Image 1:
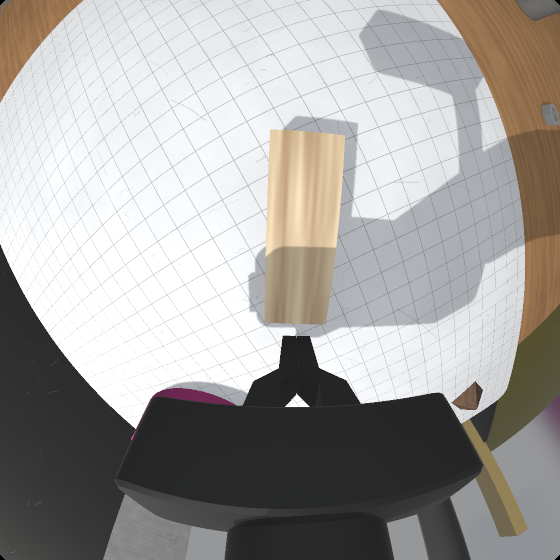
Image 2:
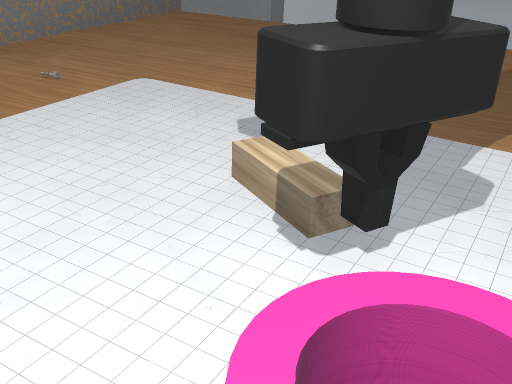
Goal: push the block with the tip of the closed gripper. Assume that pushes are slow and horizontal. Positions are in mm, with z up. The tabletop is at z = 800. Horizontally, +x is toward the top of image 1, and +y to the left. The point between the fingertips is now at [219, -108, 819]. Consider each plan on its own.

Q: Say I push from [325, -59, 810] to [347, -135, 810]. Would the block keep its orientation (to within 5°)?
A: No.

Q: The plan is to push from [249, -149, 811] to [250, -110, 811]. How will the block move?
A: It slides, and turns clockwise by about 20° (seen from above).

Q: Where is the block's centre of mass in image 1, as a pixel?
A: [300, 229]
